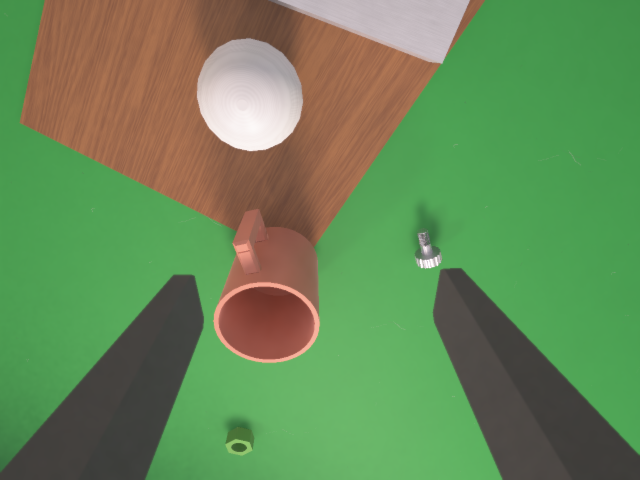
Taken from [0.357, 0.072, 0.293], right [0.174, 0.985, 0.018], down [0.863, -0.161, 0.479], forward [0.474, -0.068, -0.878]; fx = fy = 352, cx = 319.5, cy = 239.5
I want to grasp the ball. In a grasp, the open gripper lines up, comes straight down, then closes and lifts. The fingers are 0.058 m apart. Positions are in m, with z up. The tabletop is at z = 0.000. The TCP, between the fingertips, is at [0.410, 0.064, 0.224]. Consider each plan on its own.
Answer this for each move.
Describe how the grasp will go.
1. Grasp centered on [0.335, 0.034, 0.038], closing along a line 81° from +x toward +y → The fingers miss it, and close on air.
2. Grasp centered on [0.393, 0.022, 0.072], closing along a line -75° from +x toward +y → The fingers miss it, and close on air.
